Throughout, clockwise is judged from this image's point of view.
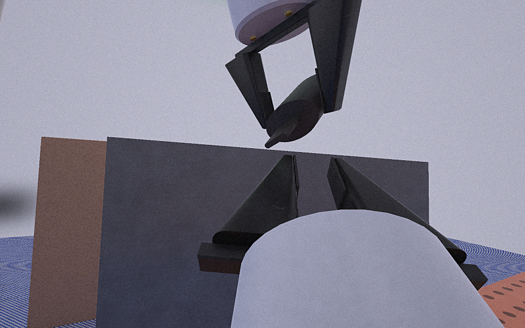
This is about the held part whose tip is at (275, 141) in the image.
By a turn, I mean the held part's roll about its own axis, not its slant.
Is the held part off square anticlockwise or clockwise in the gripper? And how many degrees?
16° anticlockwise
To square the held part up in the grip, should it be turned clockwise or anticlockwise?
Clockwise
